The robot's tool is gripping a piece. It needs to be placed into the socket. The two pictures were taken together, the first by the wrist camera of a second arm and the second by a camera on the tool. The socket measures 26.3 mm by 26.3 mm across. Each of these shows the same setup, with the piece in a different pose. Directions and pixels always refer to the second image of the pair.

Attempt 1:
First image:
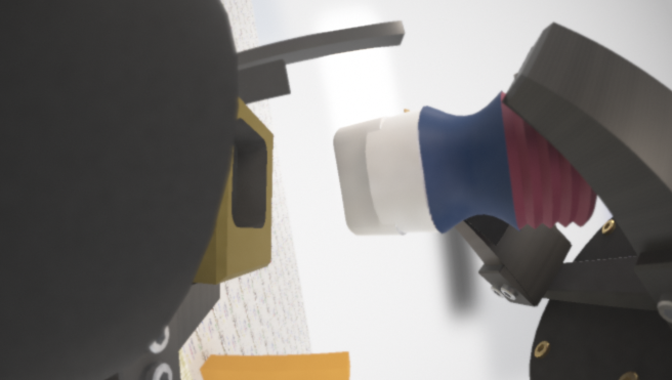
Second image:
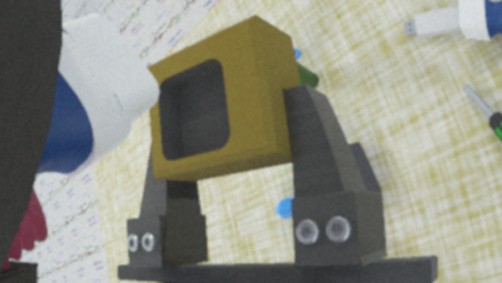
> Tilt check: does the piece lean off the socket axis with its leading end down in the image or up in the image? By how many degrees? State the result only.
29.3° up

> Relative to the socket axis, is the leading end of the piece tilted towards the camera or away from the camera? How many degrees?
14.1° away

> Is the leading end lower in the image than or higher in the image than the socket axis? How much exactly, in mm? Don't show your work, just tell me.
4 mm higher

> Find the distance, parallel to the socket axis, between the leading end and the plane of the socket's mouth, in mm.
29 mm

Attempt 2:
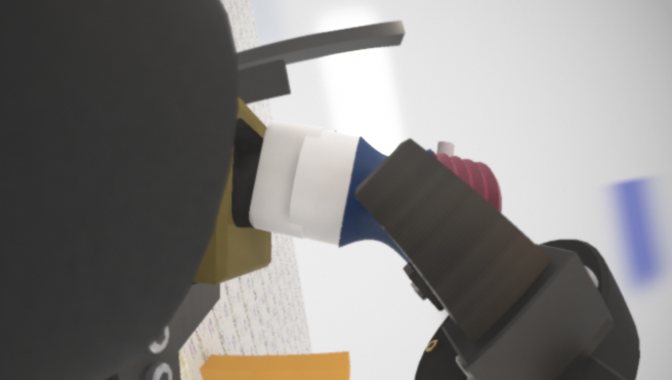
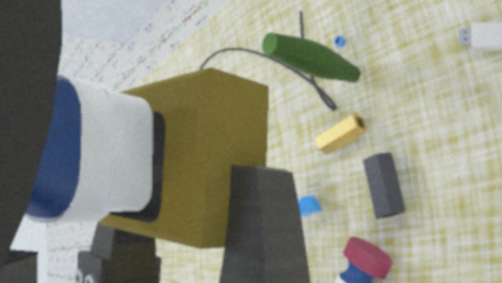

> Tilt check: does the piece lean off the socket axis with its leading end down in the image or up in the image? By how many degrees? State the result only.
0.7° down

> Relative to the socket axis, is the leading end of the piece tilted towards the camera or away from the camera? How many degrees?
11.5° away

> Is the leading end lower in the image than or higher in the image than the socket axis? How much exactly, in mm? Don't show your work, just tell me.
2 mm higher

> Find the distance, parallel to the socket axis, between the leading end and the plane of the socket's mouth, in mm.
5 mm

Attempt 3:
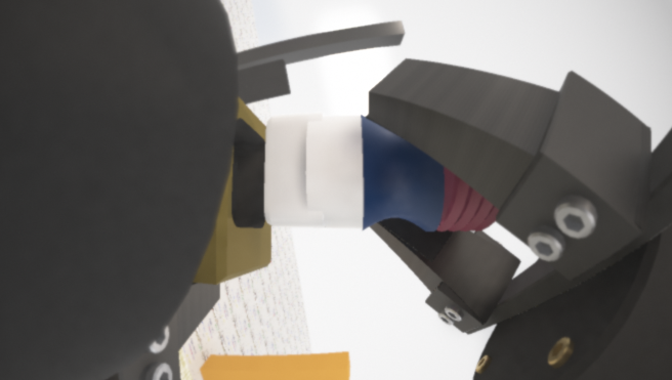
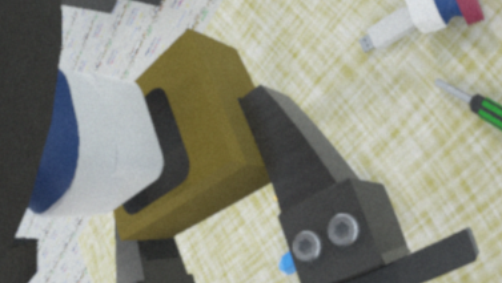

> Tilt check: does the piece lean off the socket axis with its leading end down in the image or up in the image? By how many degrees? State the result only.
0.0°

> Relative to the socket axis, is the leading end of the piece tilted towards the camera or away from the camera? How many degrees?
0.0°

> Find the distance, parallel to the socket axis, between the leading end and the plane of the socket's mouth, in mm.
7 mm

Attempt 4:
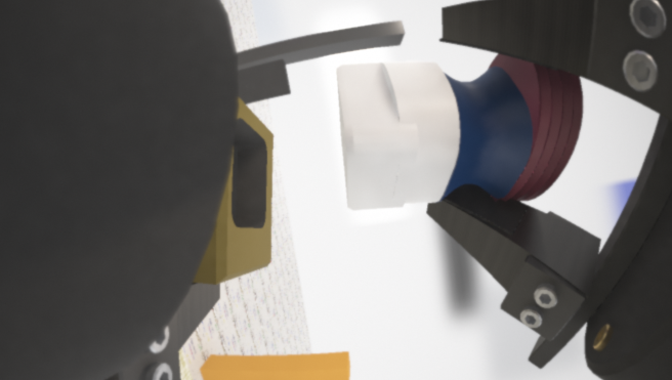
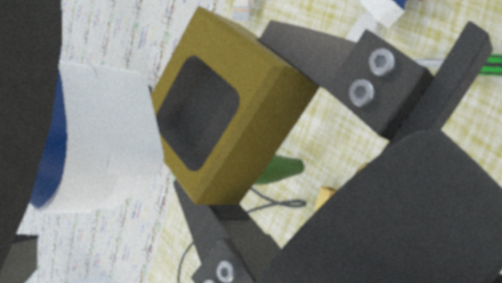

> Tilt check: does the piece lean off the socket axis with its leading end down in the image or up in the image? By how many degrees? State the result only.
1.7° up

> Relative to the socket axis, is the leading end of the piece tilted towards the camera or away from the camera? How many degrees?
5.2° towards

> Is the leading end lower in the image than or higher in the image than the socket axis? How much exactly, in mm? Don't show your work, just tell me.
10 mm lower

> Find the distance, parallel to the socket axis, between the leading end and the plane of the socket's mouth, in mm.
24 mm
